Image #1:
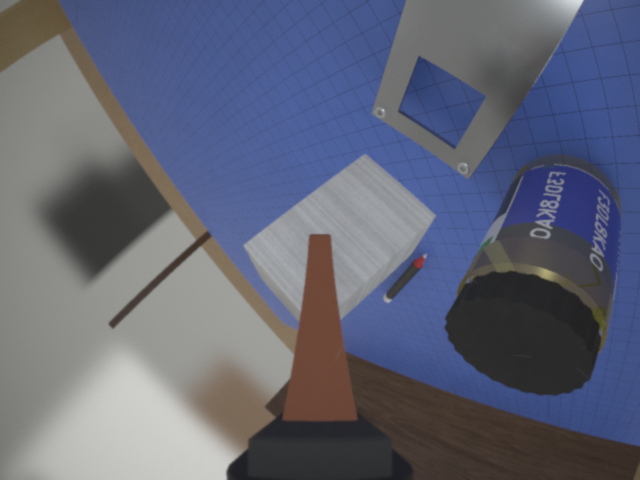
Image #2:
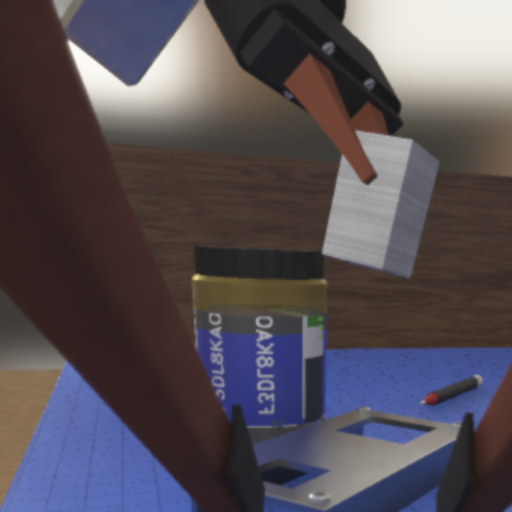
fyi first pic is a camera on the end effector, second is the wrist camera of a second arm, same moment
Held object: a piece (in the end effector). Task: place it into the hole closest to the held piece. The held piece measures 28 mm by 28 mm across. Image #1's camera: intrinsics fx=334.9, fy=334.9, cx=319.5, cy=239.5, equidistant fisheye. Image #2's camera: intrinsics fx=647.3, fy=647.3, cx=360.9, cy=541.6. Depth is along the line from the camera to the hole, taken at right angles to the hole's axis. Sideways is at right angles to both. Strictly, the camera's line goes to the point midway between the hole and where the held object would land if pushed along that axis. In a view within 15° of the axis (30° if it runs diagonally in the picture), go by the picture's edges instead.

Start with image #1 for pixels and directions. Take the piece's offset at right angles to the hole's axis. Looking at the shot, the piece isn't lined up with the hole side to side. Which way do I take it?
Left

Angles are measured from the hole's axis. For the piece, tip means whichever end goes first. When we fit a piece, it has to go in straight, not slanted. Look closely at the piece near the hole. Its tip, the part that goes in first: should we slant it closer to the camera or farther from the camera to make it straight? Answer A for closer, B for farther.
B

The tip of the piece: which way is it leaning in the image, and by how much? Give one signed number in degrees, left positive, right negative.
-6°

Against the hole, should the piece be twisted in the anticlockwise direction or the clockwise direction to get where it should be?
clockwise
